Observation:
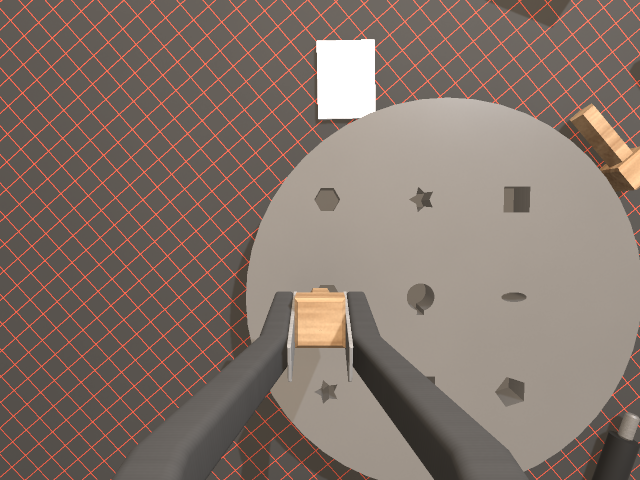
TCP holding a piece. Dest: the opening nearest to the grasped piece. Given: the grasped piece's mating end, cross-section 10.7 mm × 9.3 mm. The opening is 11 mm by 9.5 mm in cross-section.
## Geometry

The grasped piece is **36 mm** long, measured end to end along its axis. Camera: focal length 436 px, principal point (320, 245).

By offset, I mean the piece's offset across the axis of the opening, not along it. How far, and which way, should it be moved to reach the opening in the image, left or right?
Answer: 2.8 mm right
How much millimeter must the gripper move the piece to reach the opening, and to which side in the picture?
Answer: 2.8 mm to the right
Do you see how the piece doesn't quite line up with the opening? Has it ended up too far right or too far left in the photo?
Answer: It's ended up too far left.
